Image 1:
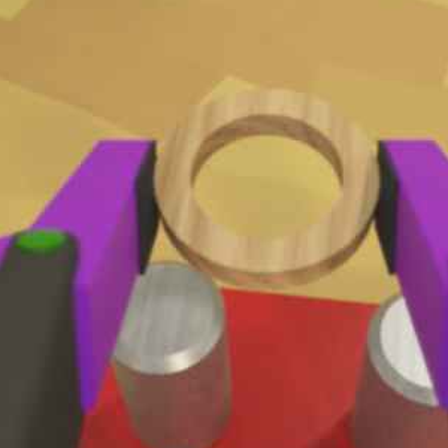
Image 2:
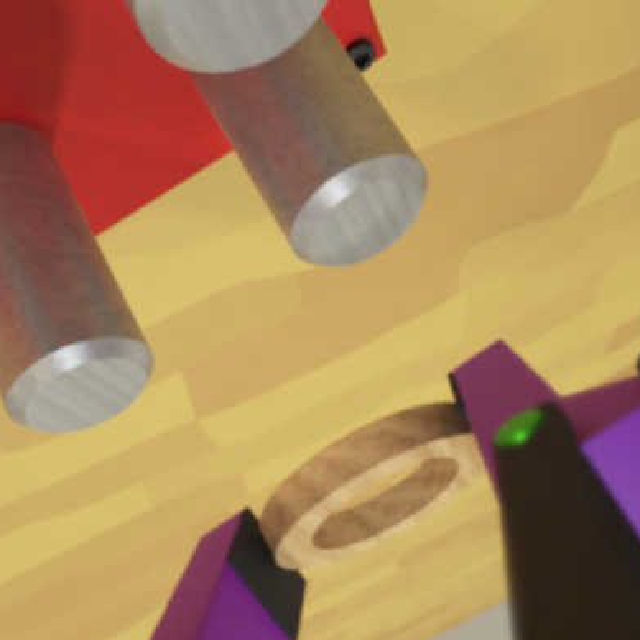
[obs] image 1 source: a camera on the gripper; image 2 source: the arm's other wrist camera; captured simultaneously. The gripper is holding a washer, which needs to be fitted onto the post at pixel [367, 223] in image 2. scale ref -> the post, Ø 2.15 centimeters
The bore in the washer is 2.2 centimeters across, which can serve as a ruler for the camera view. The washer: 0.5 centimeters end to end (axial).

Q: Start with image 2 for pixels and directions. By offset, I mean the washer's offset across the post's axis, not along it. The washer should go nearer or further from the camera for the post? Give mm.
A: Nearer, 6 mm.
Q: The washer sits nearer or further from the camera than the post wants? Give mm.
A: Further, 6 mm.
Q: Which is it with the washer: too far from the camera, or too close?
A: Too far from the camera, 6 mm.
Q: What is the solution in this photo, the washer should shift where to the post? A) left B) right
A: B
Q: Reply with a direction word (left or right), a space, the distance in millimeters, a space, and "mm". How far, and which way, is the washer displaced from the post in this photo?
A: left 17 mm
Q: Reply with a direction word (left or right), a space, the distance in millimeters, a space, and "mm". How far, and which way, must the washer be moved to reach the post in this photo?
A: right 17 mm
